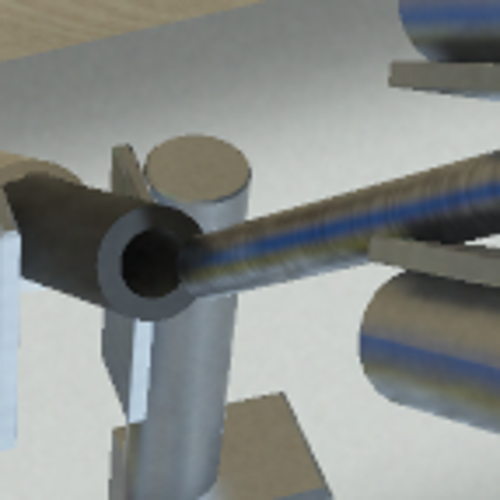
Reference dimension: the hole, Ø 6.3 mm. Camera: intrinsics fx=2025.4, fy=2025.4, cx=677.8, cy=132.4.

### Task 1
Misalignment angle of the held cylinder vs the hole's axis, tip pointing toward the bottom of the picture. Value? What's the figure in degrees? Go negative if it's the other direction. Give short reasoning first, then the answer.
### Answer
Tip at (205, 266)
30 mm back along its center line: (374, 223)
If it were straight, that would be at (366, 313)
The difference has a component of 88.3 px toward the top of the picture
At about 13.33 px/mm, that's 88.3 / 13.33 = 6.6 mm
Its rear end leans asin(6.6 / 30) = 13° that way, so its tip points toward the bottom of the picture
So: 13
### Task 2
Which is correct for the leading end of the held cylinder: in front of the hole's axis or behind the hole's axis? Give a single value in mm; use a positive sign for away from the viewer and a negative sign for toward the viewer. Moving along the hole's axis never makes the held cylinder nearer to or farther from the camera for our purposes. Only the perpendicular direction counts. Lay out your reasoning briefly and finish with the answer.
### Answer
Tip at (205, 266), hole at (154, 263)
Gap along the axis ≈ 3.6 mm
Pushed straight in, it lands at (189, 261)
Its miss has a component of 32.6 px away from the viewer
Scale that way ≈ 10.66 px/mm
Offset = 32.6 / 10.66 = 3.1 mm
So: 3.1
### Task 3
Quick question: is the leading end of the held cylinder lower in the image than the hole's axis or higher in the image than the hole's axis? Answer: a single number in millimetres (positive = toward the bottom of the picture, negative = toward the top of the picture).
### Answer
-1.0
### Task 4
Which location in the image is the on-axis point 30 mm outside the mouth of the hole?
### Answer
(306, 309)
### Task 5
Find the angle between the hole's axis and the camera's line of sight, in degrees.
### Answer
23 degrees
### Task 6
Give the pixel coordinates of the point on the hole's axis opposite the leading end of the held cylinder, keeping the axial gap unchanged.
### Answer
(170, 268)
